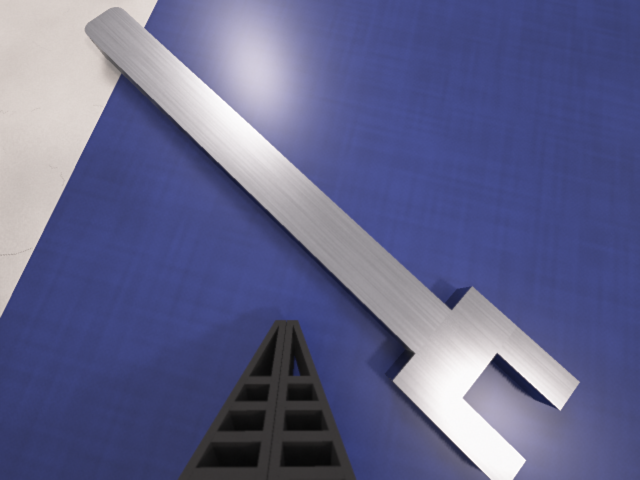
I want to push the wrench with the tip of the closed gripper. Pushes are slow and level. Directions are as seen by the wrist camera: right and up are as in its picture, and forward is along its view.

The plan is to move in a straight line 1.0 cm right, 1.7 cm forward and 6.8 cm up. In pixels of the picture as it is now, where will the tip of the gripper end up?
(314, 169)

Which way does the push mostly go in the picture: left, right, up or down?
up

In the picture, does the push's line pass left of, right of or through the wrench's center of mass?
Through it

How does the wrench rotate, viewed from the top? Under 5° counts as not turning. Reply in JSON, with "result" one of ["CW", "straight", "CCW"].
{"result": "straight"}
